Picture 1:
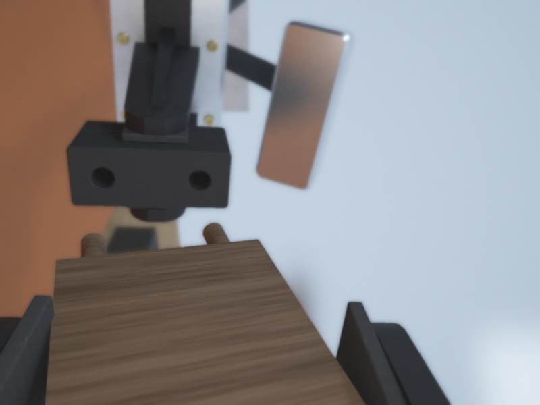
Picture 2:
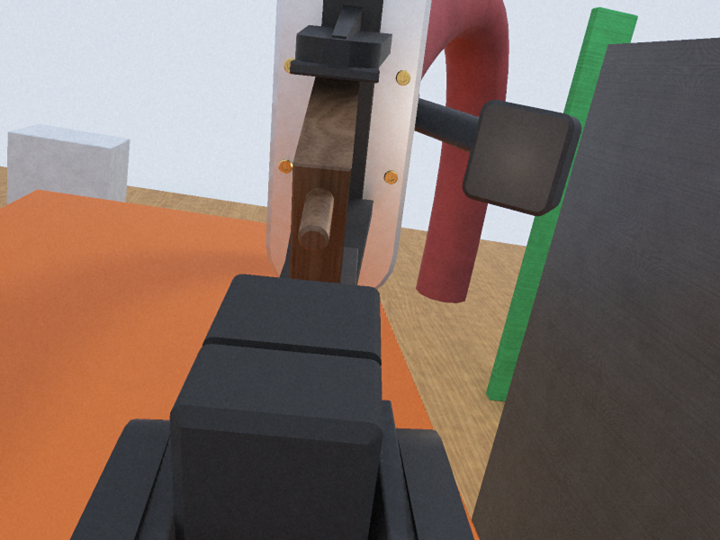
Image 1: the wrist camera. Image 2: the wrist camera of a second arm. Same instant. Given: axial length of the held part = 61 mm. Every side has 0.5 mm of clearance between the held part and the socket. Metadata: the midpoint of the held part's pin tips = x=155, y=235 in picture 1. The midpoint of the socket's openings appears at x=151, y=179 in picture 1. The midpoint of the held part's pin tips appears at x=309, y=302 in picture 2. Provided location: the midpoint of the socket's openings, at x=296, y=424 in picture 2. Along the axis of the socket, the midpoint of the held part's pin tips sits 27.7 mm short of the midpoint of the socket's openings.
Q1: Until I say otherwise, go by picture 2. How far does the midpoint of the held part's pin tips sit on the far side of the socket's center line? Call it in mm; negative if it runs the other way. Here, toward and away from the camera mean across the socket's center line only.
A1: -3
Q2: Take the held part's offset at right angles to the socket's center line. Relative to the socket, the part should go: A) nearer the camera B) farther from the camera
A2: B
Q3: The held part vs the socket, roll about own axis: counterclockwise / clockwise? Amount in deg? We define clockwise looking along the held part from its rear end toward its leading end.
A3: 0°
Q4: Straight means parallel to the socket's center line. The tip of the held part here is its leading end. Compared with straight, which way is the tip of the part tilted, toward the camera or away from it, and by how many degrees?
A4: Away from the camera, 11°
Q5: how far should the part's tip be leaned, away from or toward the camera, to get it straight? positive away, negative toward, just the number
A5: -11°
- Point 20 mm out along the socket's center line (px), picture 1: x=145, y=214
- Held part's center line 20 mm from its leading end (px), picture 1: x=170, y=291
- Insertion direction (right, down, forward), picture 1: [-0.15, -0.44, 0.88]
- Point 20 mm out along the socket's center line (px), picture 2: x=311, y=341
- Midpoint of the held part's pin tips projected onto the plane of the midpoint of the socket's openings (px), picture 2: x=288, y=407
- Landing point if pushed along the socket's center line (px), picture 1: x=162, y=184
